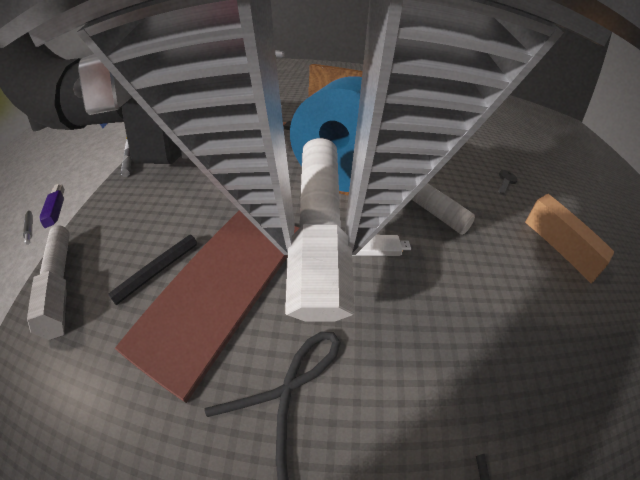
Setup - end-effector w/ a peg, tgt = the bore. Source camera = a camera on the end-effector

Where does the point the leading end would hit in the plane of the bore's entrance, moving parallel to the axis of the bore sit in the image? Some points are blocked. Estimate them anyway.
[332, 134]
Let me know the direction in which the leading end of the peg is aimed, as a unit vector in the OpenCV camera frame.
[0.00, -0.88, 0.47]
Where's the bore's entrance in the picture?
[334, 135]
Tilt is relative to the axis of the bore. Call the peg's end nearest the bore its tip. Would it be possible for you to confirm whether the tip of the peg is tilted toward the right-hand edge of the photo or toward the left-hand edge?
It is tilted toward the left-hand edge.
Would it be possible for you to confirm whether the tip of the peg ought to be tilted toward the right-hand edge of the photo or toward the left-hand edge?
It ought to be tilted toward the right-hand edge.
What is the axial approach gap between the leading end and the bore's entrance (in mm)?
20.5 mm
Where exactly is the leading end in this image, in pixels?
[319, 149]
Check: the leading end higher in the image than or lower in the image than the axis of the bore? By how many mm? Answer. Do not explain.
Higher, 0.5 mm
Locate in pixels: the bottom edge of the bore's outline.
[333, 149]
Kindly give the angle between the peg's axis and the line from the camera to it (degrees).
45°
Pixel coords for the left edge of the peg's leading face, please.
[305, 150]
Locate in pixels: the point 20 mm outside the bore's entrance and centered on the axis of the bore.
[321, 149]
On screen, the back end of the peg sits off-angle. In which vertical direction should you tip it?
Up
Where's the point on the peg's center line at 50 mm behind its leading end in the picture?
[319, 234]
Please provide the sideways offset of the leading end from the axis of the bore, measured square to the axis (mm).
1.0 mm
